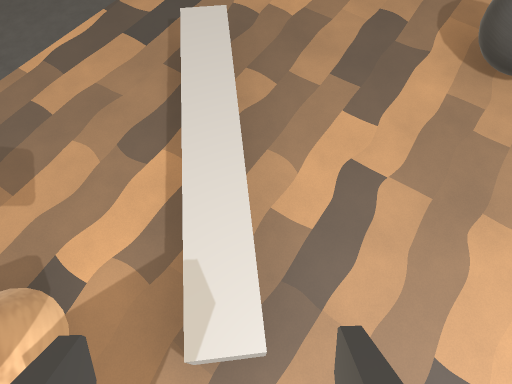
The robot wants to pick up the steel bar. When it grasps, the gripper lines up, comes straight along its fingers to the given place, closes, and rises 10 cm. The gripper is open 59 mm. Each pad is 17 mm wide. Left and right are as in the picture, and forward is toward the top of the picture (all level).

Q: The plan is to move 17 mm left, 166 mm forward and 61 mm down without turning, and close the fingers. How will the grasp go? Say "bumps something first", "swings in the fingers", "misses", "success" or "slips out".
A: misses

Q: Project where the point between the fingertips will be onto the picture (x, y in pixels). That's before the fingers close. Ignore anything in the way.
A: (213, 70)

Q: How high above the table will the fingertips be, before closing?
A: 44 mm
